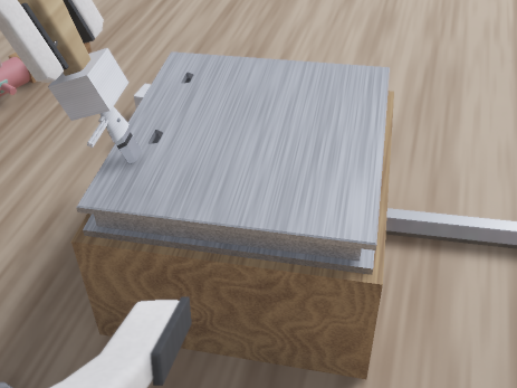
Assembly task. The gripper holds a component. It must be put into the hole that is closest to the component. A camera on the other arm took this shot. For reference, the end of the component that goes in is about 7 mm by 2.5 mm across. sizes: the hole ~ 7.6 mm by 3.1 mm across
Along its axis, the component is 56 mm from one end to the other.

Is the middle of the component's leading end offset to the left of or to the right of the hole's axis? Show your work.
Bottom at (136, 156), hole at (156, 137)
Gap along the axis ≈ 0.7 mm
Pushed straight in, it lands at (136, 158)
Its miss has a component of 22.7 px to the left
Scale that way ≈ 3.35 px/mm
Offset = 22.7 / 3.35 = 6.8 mm
Answer: left

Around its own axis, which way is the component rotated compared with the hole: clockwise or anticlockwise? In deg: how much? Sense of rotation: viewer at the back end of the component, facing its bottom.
clockwise, 2°

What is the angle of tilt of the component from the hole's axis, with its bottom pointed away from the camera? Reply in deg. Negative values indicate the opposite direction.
-8

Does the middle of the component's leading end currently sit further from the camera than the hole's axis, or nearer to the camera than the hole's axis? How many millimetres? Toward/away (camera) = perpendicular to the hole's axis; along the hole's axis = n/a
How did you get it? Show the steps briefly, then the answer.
Bottom at (136, 156), hole at (156, 137)
Gap along the axis ≈ 0.7 mm
Pushed straight in, it lands at (136, 158)
Its miss has a component of 17.9 px nearer to the camera
Scale that way ≈ 1.97 px/mm
Offset = 17.9 / 1.97 = 9.1 mm
Answer: nearer, 9.1 mm
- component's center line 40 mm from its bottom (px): (59, 39)
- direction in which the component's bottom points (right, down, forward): [0.41, 0.73, 0.56]
